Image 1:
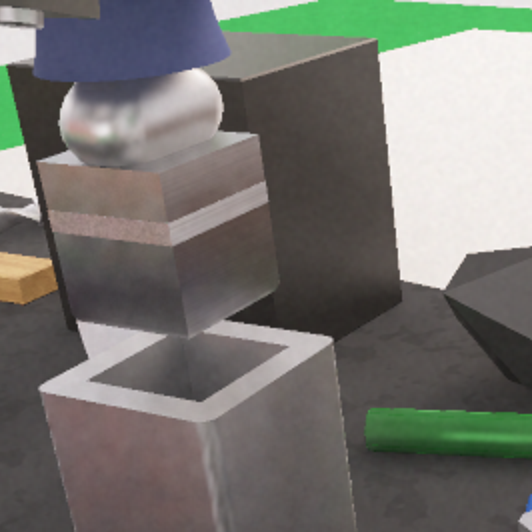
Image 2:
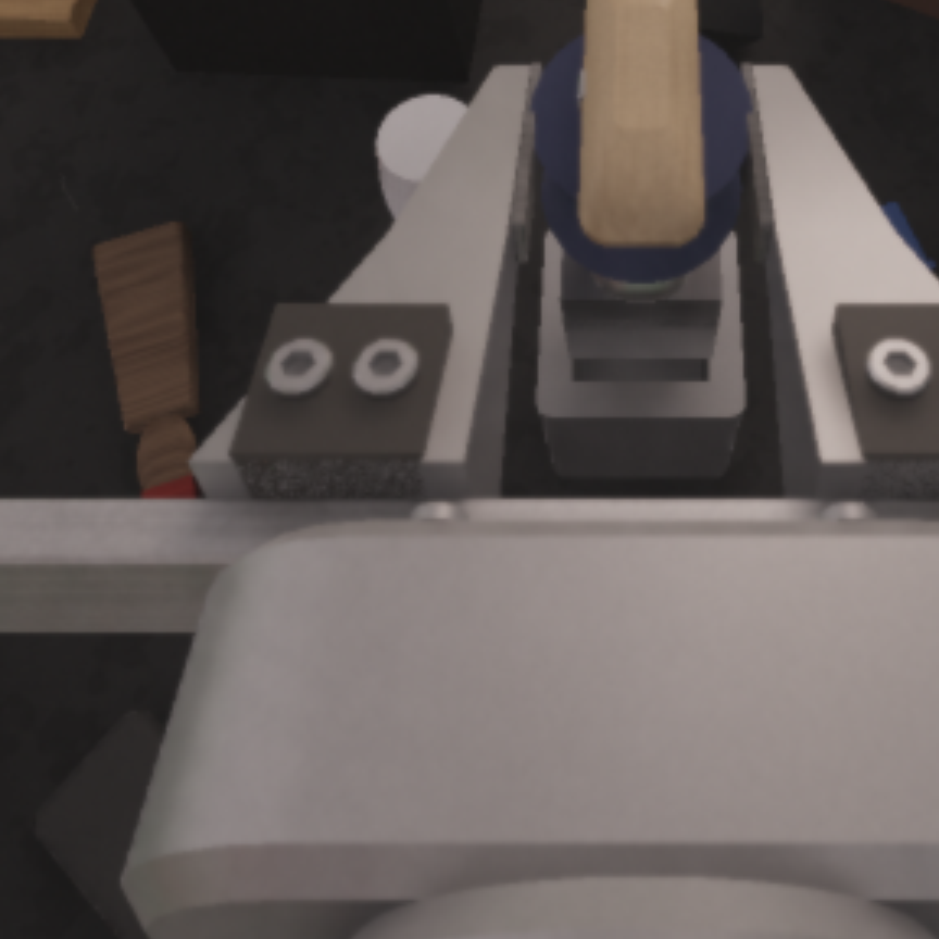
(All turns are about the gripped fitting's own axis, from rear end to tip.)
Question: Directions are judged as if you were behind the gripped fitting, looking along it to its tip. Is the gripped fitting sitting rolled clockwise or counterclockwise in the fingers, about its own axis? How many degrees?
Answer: 0.0°
